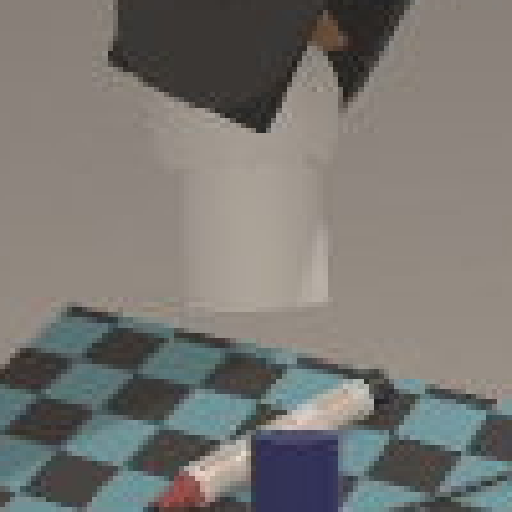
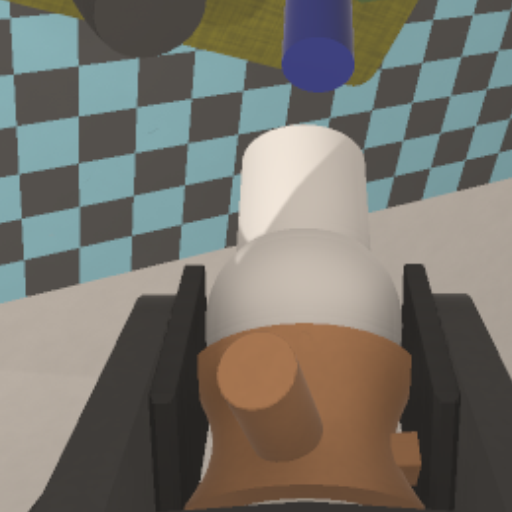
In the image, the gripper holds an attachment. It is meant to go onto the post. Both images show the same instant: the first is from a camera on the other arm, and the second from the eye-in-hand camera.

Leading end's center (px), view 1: [257, 309]
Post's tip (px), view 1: [294, 435]
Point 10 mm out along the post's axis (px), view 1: [294, 331]
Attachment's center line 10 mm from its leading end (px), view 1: [250, 206]
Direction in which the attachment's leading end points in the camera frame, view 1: [0.07, 0.99, 0.16]
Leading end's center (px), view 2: [303, 163]
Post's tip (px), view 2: [318, 65]
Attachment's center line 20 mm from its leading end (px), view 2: [303, 327]
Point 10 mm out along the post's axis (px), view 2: [317, 124]
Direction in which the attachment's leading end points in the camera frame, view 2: [0.00, -0.71, 0.71]
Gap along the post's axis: 12.0 mm
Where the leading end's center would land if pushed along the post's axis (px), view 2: [305, 91]
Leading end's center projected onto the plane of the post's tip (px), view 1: [258, 431]
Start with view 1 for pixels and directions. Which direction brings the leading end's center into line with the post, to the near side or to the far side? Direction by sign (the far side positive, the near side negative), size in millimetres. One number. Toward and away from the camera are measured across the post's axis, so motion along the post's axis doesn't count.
-2.7
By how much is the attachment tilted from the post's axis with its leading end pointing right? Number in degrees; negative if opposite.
+4
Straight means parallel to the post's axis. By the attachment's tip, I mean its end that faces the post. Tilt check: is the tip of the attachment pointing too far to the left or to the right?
right
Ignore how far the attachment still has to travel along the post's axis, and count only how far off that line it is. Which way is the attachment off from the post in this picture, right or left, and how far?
Left, 3.6 mm
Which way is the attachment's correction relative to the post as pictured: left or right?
Right
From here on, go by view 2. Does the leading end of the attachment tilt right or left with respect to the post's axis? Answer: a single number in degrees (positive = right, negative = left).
-1
